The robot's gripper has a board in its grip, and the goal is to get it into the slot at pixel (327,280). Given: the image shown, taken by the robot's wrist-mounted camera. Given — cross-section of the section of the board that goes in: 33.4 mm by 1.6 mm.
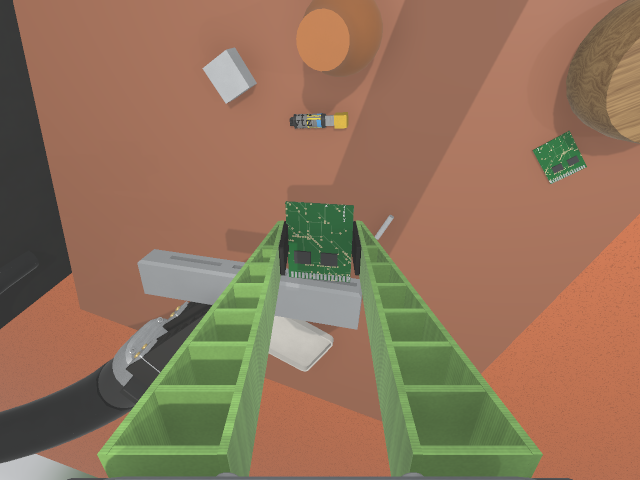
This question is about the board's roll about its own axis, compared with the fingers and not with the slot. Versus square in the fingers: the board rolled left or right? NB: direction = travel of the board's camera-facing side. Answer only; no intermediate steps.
Left

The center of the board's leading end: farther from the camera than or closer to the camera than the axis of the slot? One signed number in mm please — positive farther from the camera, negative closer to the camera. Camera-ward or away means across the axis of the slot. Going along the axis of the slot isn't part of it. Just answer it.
-18.4

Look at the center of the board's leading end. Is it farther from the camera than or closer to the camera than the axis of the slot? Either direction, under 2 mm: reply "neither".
Closer

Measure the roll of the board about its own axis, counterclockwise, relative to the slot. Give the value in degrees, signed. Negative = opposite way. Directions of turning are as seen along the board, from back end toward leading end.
2

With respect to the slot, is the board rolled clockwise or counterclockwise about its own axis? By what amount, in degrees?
Counterclockwise, 2°

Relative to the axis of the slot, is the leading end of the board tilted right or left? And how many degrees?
Right, 2°

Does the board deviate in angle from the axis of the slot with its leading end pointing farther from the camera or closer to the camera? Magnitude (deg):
0°

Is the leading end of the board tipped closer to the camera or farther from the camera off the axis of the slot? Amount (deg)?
0°
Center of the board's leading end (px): (319, 279)
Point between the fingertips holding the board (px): (319, 233)
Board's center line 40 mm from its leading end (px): (319, 211)
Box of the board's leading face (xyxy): [288, 275, 350, 282]
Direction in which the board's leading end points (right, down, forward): [0.00, 0.88, 0.47]
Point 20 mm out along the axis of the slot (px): (329, 252)
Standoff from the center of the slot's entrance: 13.5 mm
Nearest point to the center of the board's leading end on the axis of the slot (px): (328, 261)
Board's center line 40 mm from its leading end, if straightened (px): (322, 211)
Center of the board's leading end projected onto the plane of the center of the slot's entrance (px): (318, 299)
